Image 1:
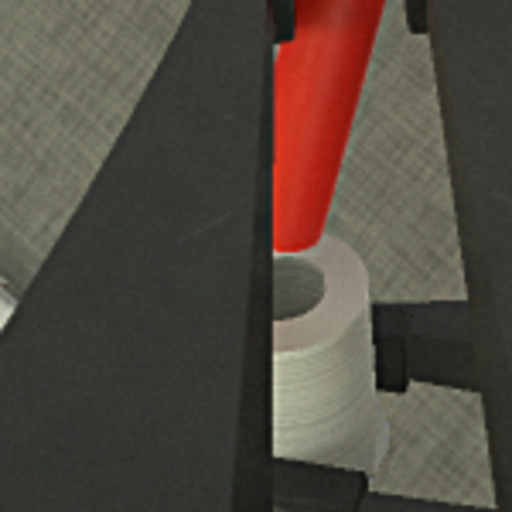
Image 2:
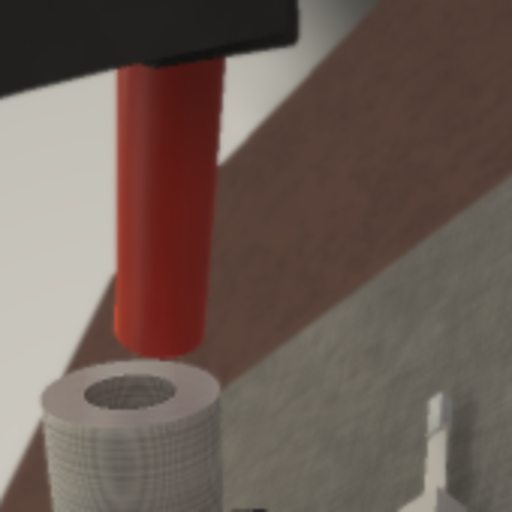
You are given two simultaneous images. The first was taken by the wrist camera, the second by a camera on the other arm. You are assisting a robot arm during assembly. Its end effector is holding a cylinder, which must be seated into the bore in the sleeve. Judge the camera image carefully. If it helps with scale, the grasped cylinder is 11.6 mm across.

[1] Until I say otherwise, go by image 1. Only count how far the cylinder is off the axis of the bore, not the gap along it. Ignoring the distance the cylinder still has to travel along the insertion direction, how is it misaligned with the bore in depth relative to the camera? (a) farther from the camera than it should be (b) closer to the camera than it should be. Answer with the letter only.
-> a
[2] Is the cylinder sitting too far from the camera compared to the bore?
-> Yes
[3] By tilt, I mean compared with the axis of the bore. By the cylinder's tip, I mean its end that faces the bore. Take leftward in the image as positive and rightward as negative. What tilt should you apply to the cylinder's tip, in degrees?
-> -15.8°
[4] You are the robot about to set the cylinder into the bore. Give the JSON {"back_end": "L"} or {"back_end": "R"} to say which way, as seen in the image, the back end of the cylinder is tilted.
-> {"back_end": "R"}
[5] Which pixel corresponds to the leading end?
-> [280, 227]
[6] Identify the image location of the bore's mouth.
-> [282, 287]
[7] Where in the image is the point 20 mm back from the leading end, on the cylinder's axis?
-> [309, 111]
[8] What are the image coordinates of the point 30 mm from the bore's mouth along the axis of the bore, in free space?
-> [262, 109]
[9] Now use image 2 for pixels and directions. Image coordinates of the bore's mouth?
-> [130, 391]
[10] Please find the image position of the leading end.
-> [160, 337]
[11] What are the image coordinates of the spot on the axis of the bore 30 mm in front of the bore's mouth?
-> [112, 150]
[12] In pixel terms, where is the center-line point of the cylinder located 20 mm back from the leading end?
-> [166, 190]
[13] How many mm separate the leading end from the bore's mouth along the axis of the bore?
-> 6.8 mm
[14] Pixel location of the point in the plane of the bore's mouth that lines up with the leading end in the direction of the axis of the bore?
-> [162, 386]
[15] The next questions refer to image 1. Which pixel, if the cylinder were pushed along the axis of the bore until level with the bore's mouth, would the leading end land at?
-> [284, 264]
